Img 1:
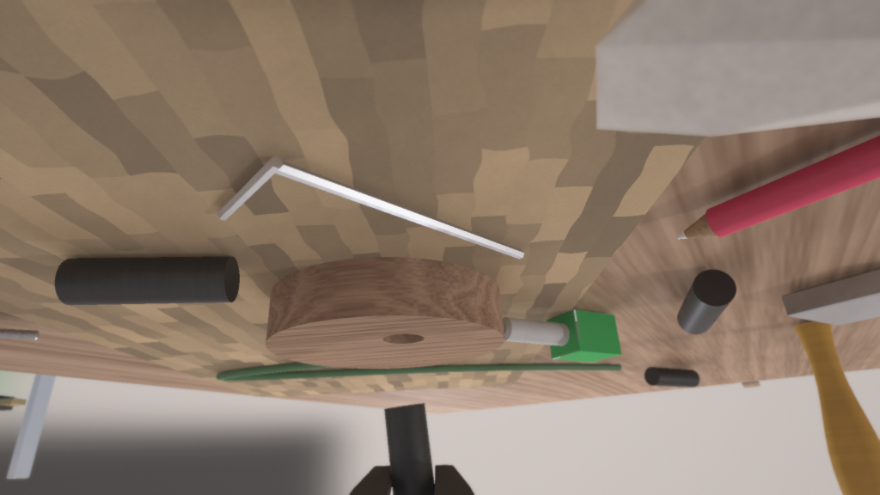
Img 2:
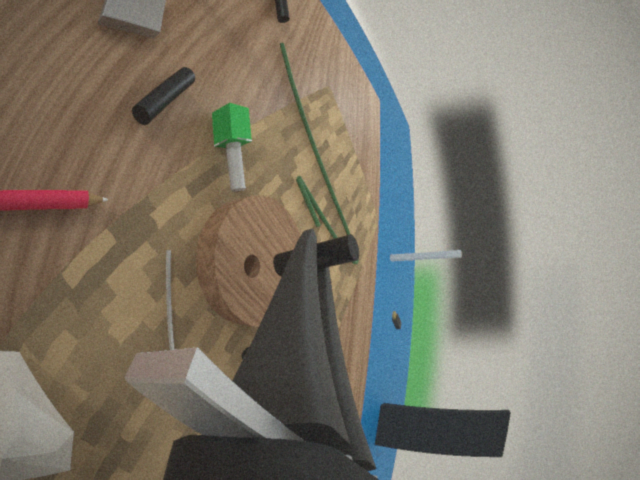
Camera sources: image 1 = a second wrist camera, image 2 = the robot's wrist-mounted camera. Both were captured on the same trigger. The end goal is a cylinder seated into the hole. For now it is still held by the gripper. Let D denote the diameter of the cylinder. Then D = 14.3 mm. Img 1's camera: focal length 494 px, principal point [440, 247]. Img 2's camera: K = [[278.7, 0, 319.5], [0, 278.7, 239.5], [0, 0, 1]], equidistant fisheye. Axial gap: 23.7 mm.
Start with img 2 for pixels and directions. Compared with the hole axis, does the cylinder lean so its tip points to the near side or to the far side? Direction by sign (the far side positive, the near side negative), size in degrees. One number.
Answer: -3

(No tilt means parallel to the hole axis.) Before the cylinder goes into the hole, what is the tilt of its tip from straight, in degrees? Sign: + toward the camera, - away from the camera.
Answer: +3°

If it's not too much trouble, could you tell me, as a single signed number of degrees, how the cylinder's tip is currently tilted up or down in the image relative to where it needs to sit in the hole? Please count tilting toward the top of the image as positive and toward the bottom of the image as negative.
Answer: -9°

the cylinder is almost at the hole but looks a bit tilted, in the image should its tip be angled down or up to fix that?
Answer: its tip should be angled up.

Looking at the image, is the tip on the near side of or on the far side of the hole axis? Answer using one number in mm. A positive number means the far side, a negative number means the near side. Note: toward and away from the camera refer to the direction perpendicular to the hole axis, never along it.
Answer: 0.2
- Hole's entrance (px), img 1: [403, 339]
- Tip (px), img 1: [404, 406]
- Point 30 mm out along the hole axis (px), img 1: [404, 425]
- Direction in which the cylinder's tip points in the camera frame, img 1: [-0.14, -0.96, 0.26]
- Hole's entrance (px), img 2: [252, 266]
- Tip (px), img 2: [280, 265]
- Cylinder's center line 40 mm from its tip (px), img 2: [341, 250]
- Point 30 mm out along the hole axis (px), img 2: [288, 265]
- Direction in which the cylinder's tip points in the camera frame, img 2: [-0.86, 0.24, 0.45]
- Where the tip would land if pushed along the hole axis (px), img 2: [252, 265]
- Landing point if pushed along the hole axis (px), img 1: [403, 339]
